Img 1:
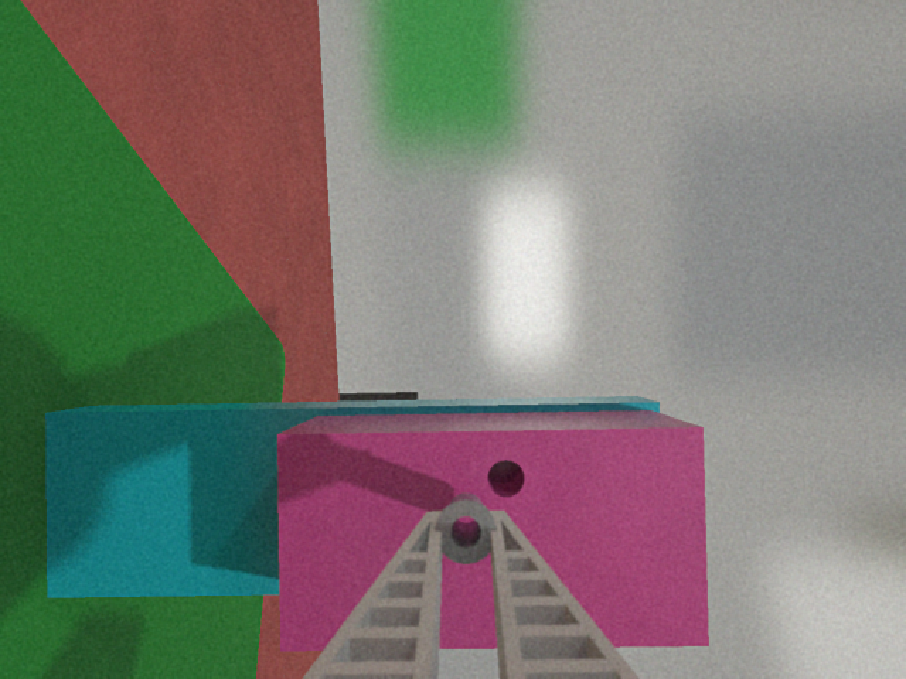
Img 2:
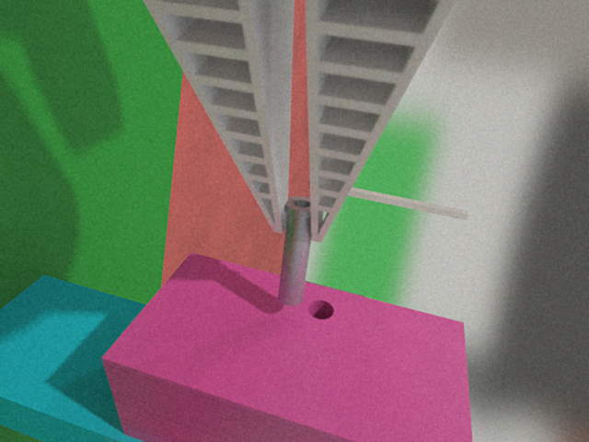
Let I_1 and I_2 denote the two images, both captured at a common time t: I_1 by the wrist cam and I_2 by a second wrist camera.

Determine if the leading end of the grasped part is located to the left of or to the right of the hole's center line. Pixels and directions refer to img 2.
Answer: Left
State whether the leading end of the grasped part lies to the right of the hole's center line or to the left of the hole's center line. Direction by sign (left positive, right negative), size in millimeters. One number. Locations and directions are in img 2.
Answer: +10.7
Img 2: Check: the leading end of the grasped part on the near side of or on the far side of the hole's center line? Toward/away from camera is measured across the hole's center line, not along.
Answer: Near side
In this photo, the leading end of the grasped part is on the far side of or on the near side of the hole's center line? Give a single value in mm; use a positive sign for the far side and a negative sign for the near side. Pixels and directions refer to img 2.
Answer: -3.9
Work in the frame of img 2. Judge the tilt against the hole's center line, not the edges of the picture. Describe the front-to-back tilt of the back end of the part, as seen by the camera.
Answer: Leaning away from the camera
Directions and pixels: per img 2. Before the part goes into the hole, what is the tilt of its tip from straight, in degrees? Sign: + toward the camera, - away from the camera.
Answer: +8°
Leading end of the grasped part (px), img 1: (466, 510)
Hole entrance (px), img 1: (506, 478)
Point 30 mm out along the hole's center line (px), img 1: (516, 510)
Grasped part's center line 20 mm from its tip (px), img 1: (466, 521)
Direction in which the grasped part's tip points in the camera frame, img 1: [0.02, 0.16, 0.99]
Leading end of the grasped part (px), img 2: (290, 298)
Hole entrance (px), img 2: (320, 309)
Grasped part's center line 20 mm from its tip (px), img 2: (297, 245)
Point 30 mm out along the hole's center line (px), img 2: (331, 239)
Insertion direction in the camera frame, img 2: [-0.07, 0.83, 0.56]
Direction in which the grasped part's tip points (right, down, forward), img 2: [-0.11, 0.89, 0.43]
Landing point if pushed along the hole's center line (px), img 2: (288, 313)
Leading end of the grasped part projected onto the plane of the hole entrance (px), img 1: (466, 502)
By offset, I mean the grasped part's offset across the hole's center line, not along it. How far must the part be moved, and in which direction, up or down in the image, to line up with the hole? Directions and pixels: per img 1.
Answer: 5.9 mm up
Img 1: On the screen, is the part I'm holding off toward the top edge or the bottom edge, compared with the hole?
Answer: bottom
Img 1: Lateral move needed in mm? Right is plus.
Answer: 9.7 mm
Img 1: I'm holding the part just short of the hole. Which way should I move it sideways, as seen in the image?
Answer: Right.
